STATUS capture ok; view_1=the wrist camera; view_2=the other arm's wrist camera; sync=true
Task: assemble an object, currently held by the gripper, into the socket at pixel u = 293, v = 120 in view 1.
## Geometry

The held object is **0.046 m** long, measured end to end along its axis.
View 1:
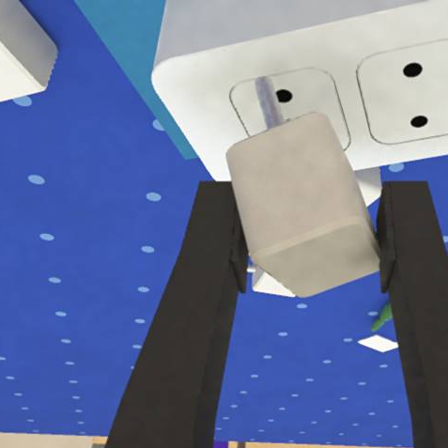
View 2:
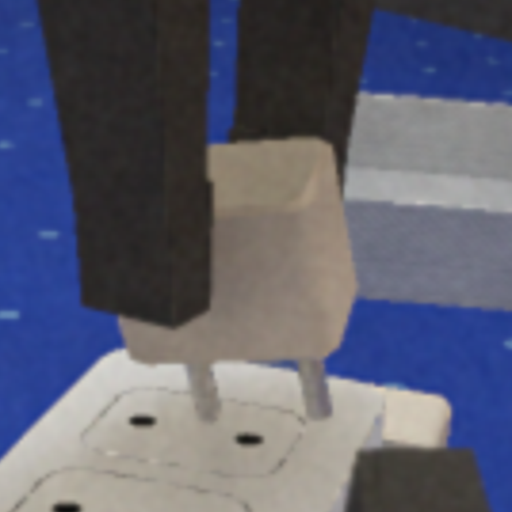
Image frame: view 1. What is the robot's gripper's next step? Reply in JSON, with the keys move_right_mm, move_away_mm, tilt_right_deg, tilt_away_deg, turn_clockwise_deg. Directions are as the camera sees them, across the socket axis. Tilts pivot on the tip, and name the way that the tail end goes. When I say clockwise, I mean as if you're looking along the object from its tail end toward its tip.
{"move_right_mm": 4.6, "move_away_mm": 10.8, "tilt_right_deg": -15, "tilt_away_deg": -6, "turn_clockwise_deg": 3}
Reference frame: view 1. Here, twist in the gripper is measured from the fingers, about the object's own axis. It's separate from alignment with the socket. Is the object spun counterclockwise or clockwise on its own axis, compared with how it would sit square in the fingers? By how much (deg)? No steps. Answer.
counterclockwise, 16.4°
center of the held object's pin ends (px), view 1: (275, 103)
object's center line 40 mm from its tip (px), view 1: (319, 242)
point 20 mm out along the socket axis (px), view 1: (293, 179)
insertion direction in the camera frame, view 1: [-0.02, -0.84, 0.55]
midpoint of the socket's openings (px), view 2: (195, 430)
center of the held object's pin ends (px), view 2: (264, 416)
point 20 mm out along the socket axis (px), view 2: (198, 321)
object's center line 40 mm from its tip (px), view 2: (218, 206)
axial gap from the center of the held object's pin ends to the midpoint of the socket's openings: 4.2 mm
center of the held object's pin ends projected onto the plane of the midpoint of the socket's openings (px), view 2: (263, 438)
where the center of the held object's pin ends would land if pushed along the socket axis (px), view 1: (275, 91)
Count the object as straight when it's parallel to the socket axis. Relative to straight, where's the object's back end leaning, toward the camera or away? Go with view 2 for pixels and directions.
It's leaning toward the camera.
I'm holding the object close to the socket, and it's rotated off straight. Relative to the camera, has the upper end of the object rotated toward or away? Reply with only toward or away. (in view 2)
toward
